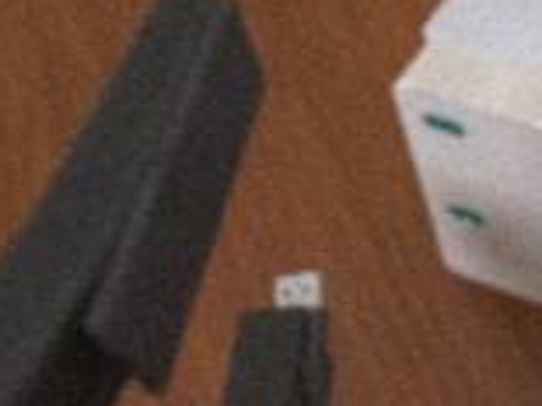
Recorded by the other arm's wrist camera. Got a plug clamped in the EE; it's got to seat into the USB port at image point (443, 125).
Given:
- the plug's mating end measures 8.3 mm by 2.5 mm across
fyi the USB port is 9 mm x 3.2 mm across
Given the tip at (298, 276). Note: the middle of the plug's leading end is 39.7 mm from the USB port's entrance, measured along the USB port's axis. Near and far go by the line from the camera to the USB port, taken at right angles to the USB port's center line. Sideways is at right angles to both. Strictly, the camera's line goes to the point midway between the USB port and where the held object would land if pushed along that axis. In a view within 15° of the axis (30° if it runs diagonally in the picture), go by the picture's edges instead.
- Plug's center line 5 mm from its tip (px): (297, 302)
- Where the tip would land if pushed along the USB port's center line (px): (405, 128)
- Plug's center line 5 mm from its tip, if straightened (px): (282, 298)
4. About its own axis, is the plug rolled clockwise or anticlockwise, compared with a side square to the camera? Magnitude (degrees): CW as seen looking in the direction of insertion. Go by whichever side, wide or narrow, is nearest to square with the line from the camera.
Can't tell exactly from this view: somewhere between 11° anticlockwise and 49° anticlockwise. I'd look again from closer, or from another side.
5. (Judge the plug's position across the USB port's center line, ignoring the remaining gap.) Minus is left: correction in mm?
6 mm
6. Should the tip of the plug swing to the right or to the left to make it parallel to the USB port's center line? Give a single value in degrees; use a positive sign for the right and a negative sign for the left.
+35
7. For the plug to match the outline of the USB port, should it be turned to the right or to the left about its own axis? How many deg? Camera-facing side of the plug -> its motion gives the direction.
Can't tell exactly from this view: probably between 9° left and 29° right. A closer look or another angle would help.
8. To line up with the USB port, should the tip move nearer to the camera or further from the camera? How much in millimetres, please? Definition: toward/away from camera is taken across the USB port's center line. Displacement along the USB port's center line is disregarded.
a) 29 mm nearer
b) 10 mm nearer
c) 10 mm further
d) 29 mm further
b
